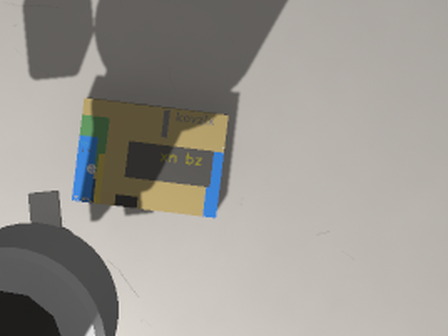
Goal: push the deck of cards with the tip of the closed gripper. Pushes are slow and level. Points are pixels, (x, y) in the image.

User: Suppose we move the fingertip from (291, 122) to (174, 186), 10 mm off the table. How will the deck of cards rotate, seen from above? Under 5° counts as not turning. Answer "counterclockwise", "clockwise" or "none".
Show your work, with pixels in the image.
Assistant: In the image, it goes mostly left.
The center of mass is at (150, 156).
The push's line passes below the center of mass.
Pushing left, below the center of mass, turns it clockwise.
Answer: clockwise
